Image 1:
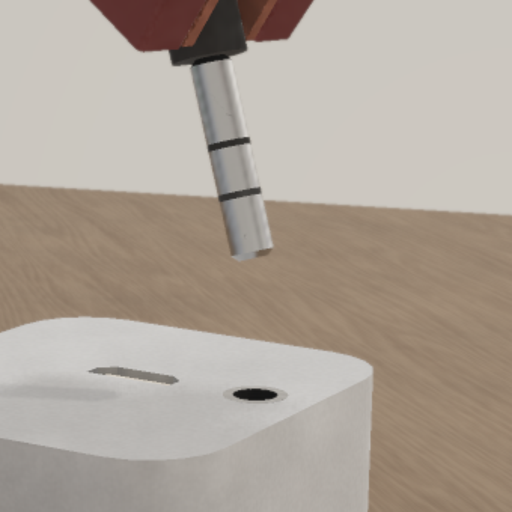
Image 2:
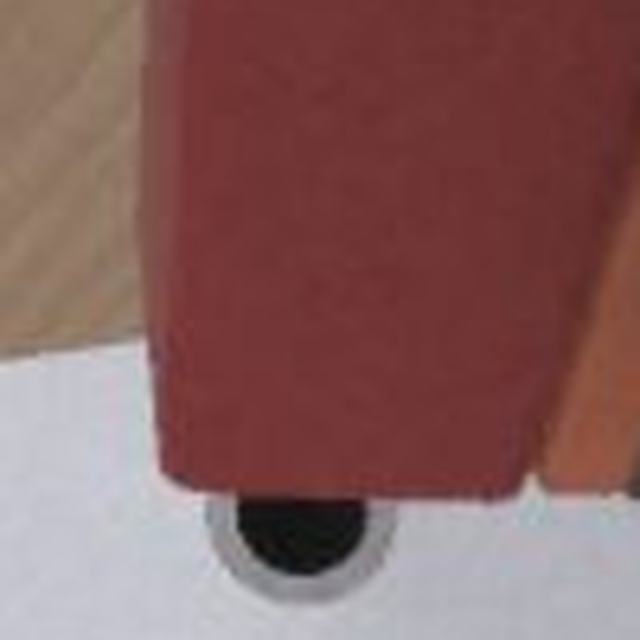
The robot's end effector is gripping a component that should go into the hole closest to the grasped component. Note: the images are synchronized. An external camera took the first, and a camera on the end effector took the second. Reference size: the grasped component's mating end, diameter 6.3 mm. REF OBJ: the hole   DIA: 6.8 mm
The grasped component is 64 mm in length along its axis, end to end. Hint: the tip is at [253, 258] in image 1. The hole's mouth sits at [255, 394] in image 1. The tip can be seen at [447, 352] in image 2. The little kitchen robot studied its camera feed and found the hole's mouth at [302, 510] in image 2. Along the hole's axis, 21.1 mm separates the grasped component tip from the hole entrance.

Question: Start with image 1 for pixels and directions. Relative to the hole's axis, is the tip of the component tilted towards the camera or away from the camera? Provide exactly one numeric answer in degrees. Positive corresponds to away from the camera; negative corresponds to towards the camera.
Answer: -12.0

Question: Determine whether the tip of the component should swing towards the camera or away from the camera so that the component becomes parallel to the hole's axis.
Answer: Away

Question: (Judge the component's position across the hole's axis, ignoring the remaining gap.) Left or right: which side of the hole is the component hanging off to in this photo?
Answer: left

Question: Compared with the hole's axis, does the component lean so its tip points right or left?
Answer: Right

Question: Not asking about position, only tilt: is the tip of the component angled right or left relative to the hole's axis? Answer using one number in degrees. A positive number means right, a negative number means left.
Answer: +13.7

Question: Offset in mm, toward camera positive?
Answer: 1.3 mm
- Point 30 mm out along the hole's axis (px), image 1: [260, 197]
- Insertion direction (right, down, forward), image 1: [-0.05, 0.98, 0.21]
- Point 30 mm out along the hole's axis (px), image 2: [474, 269]
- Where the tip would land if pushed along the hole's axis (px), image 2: [331, 507]
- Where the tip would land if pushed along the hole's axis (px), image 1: [250, 397]
